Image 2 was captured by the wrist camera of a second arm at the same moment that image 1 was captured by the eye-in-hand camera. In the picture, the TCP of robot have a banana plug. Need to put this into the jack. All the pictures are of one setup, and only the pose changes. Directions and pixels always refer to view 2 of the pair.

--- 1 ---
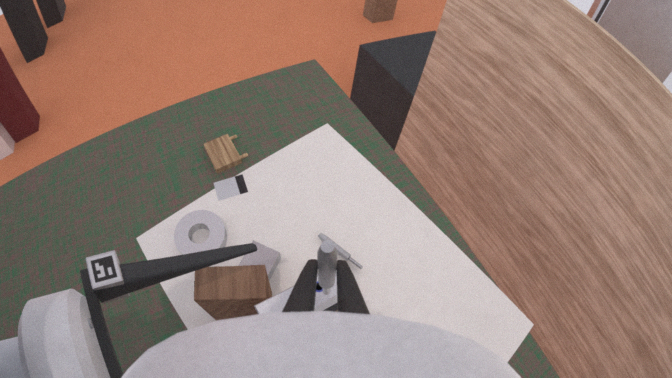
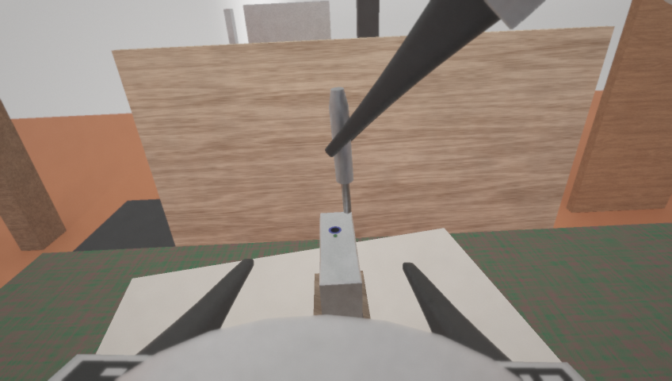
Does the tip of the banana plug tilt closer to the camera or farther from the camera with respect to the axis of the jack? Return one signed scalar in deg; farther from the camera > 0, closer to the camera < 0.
3

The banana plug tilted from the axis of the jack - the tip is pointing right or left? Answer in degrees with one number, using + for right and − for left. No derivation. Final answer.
3

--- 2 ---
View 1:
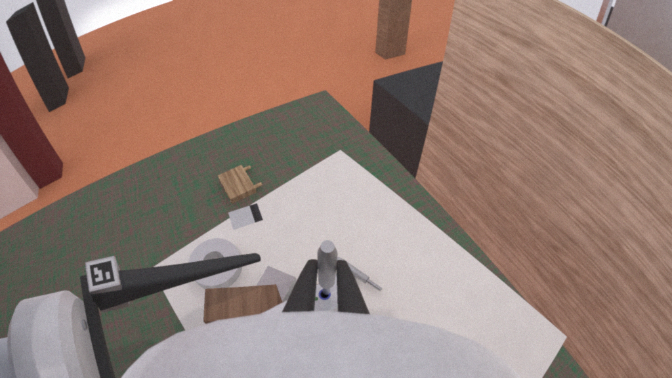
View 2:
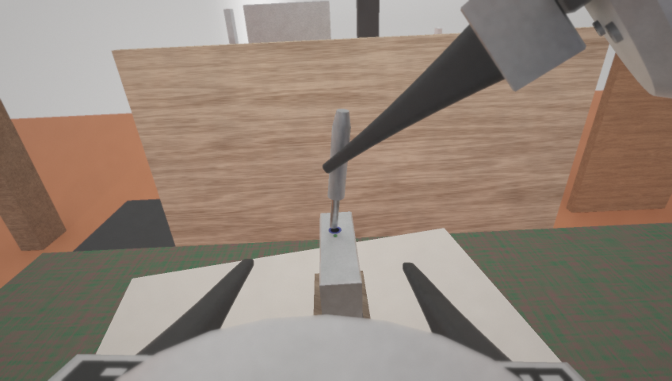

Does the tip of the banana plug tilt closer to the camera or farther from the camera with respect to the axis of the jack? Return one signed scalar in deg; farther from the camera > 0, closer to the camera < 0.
2

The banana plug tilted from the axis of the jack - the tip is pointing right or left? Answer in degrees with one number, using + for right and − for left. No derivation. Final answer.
-6

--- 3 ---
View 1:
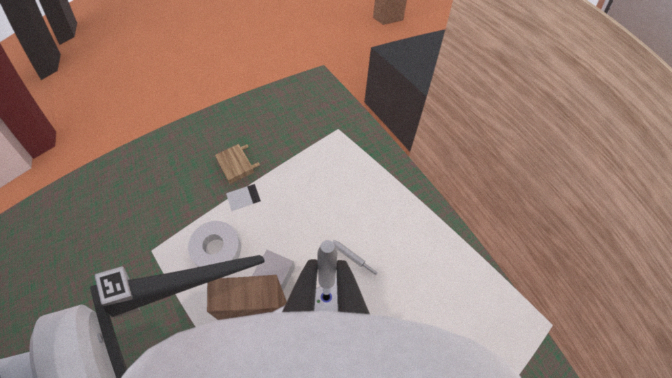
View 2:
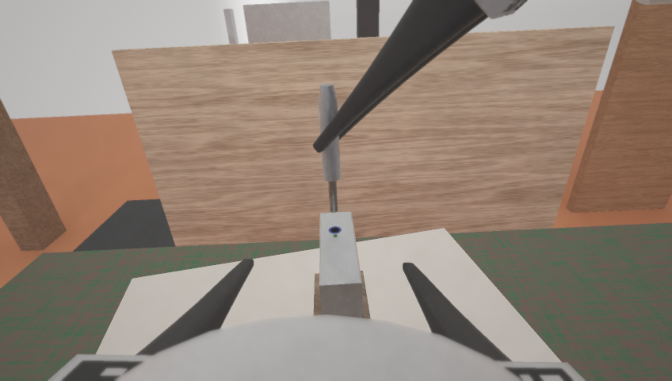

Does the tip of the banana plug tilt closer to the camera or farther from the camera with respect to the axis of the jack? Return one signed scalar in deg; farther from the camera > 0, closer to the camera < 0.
0

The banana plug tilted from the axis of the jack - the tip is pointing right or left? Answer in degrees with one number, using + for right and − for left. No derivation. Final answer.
0
